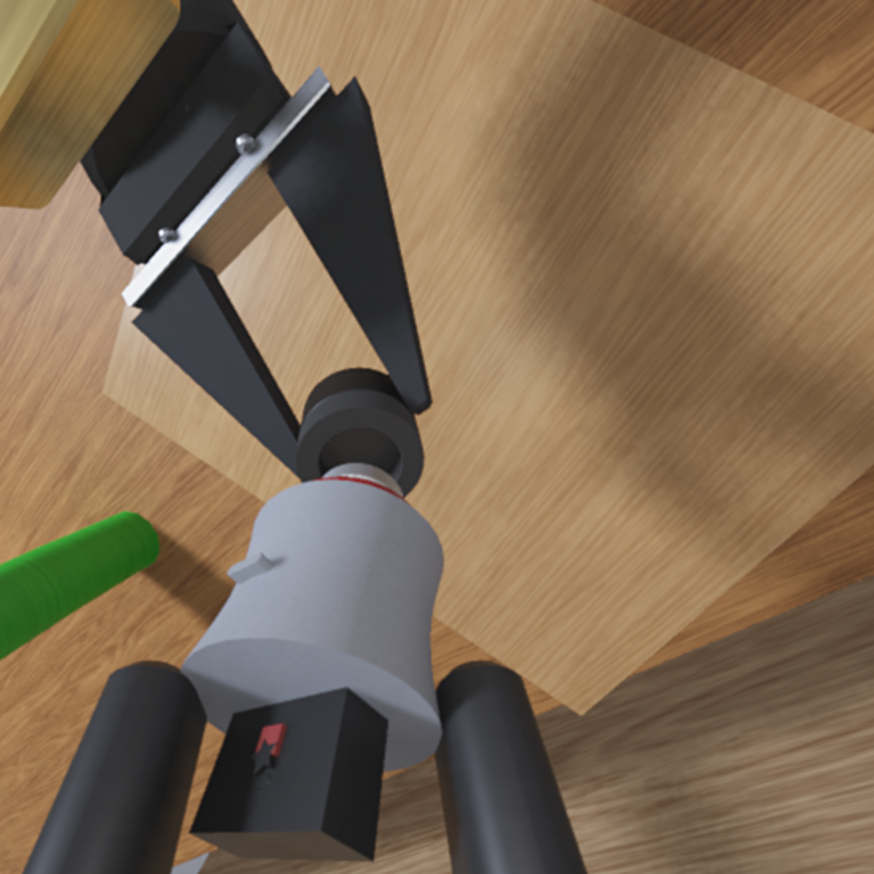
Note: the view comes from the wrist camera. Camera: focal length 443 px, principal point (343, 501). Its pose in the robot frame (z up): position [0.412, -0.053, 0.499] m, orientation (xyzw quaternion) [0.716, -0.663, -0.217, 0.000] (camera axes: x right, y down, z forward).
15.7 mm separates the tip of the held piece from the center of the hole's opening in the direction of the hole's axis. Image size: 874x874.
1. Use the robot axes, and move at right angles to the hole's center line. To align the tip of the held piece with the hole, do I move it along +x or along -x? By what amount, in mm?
-x, 1.7 mm
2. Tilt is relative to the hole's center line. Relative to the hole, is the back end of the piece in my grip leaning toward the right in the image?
No
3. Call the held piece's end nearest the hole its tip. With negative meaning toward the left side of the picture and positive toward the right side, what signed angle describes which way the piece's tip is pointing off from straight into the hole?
+10°
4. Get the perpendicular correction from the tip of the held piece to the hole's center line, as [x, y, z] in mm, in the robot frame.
[-1.7, -0.3, -0.8]
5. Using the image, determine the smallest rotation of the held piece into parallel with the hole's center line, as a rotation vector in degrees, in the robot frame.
[10, -1, 4]
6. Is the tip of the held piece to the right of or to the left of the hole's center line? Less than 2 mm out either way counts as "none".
none
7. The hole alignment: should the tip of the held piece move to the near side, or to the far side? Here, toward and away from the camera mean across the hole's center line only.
Far side
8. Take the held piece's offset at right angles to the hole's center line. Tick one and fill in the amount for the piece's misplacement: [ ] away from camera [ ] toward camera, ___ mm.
Toward camera, 1.8 mm
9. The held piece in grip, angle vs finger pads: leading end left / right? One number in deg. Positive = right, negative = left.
10
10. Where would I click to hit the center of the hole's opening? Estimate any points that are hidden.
(360, 465)
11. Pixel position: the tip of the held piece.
(360, 497)
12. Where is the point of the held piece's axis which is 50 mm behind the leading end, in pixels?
(309, 704)
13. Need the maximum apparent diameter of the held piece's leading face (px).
82 px
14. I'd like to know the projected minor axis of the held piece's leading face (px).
63 px
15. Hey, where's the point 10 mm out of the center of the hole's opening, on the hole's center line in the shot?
(361, 488)
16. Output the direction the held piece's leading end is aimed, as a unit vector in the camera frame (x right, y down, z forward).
[0.18, -0.63, 0.76]
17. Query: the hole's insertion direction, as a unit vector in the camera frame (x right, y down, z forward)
[0.00, -0.64, 0.77]
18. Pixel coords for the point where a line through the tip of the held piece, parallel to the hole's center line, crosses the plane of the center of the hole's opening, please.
(358, 459)
